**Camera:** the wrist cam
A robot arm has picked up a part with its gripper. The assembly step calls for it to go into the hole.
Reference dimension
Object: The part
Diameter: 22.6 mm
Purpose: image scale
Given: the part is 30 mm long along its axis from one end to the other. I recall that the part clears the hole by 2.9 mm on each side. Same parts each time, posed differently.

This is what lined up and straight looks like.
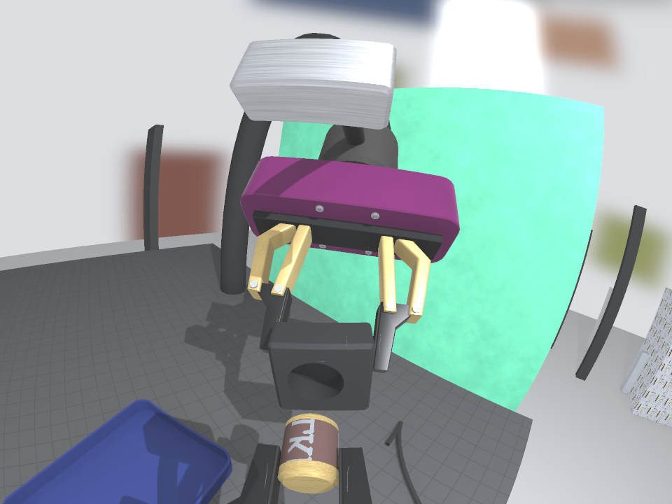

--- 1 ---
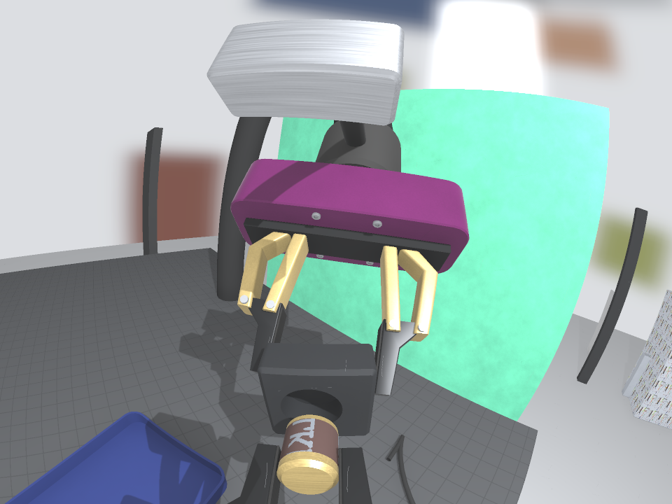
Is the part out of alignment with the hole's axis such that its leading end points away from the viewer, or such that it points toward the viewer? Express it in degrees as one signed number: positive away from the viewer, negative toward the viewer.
13.0

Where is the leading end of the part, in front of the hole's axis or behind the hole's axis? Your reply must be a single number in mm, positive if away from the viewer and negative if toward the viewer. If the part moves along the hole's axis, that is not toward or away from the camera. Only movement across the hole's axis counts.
3.6

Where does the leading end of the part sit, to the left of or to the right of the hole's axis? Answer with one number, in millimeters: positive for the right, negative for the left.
1.2

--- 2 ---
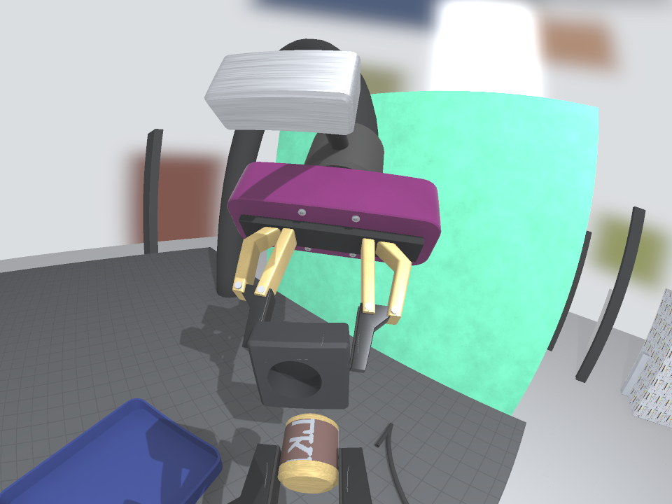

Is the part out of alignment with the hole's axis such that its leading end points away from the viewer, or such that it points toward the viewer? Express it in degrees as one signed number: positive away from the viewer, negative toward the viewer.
-0.8

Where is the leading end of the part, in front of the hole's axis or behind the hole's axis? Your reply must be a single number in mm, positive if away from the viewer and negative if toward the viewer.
-3.2

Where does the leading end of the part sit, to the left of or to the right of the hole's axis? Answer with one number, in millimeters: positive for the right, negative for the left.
10.9

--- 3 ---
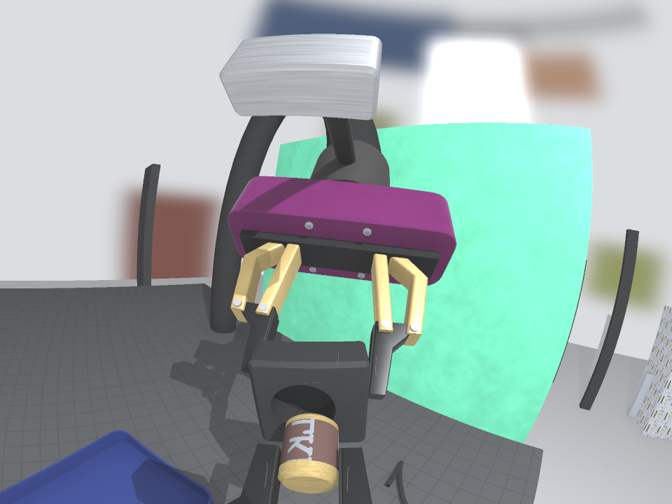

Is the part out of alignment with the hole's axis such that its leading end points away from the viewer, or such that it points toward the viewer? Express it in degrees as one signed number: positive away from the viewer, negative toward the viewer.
-9.8

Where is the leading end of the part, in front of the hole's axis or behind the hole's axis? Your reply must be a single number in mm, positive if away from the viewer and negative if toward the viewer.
5.2

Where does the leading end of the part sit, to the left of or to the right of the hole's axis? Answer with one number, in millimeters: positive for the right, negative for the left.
4.6

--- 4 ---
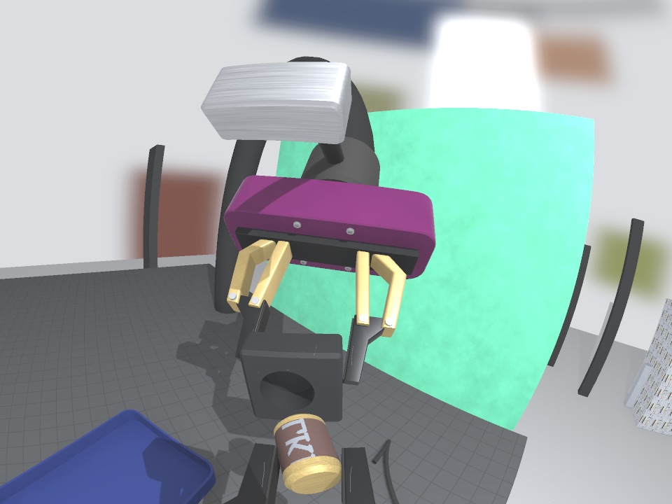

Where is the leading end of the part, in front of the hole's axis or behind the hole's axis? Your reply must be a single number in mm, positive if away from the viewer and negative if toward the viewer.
-3.8

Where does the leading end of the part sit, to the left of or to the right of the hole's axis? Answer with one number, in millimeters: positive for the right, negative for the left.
8.3

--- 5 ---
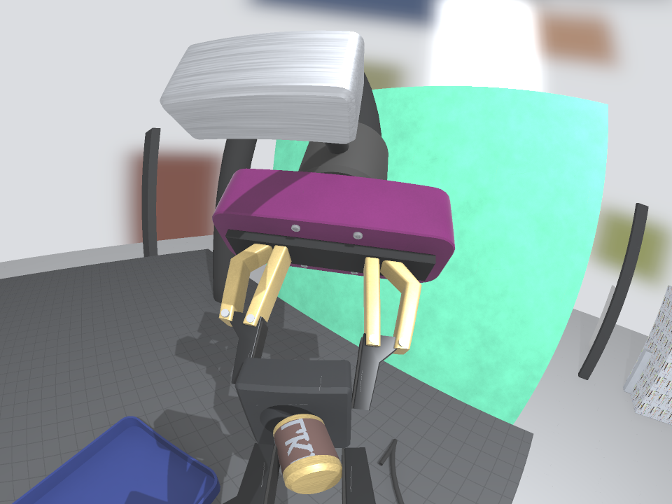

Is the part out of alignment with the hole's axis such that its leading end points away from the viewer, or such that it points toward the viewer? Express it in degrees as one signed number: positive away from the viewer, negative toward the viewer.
7.9

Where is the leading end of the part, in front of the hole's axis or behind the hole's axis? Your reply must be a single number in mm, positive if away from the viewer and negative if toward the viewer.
-5.9

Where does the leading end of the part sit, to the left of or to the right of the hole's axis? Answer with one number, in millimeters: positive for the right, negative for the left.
3.9

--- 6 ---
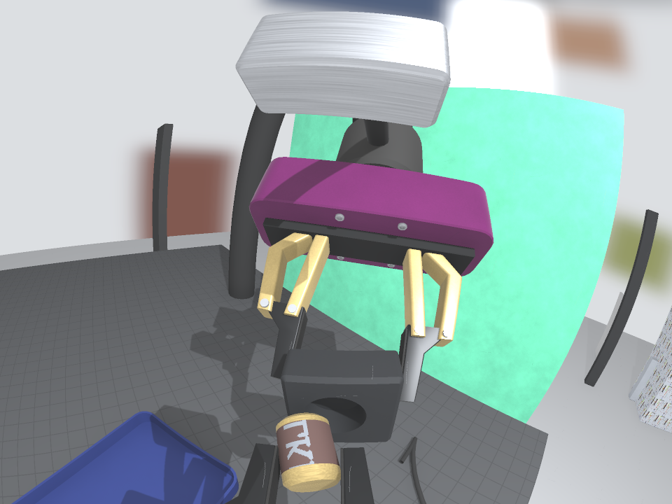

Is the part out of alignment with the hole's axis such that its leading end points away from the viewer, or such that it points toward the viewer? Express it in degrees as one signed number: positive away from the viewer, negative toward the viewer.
-6.8

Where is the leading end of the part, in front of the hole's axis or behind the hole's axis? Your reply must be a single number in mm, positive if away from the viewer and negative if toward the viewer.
-1.3

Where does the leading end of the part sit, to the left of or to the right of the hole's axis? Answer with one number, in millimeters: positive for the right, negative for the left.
-13.8

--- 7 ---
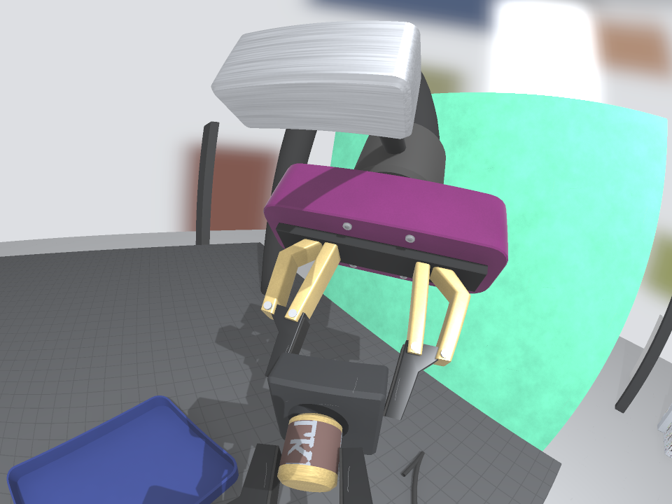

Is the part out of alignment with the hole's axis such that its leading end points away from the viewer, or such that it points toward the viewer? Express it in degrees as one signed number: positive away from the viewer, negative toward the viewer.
-7.3

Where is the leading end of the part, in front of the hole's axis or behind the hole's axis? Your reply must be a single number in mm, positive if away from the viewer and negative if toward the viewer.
-6.6
